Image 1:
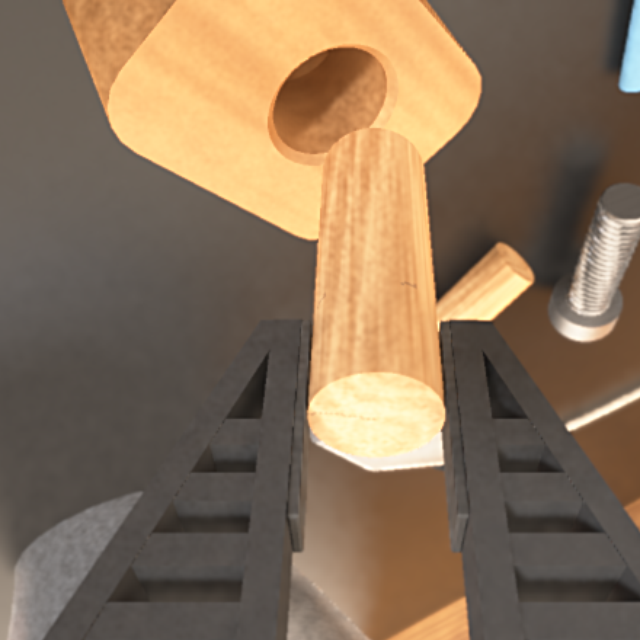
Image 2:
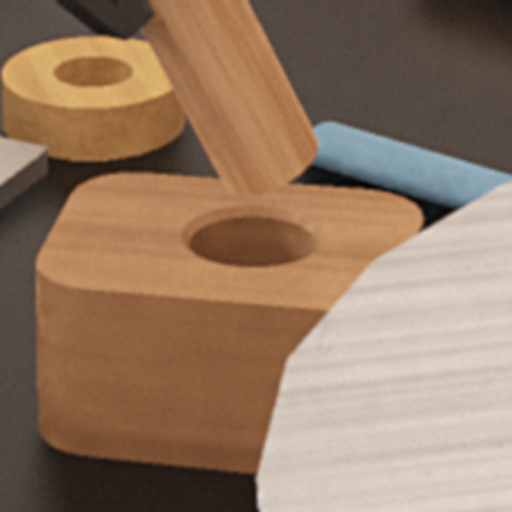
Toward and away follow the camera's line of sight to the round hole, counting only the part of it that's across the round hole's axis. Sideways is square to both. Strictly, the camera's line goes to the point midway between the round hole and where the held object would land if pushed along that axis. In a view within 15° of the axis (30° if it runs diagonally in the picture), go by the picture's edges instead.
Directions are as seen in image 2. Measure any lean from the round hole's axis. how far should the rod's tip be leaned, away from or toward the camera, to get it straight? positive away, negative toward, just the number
-7.5°

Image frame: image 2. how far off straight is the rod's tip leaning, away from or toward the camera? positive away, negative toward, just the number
+7.5°

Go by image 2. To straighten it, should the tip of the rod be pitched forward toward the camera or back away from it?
The tip should be pitched forward toward the camera.

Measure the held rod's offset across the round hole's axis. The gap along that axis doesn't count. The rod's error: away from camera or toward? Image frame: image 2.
Toward the camera.

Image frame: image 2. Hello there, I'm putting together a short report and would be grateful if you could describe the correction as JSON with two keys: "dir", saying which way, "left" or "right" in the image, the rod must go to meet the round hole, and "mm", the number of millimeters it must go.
{"dir": "left", "mm": 1.9}

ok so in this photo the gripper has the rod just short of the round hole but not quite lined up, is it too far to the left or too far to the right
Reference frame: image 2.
too far to the right

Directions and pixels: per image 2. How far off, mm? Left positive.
-1.9 mm

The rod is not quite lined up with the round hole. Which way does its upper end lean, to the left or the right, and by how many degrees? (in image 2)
To the left, 25.2°
